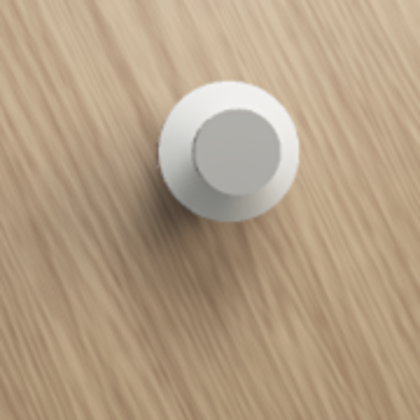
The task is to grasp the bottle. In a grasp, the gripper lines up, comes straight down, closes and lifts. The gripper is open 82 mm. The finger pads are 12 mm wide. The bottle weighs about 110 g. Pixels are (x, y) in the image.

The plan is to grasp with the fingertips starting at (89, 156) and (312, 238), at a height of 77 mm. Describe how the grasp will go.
It slips out of the fingers as they lift.
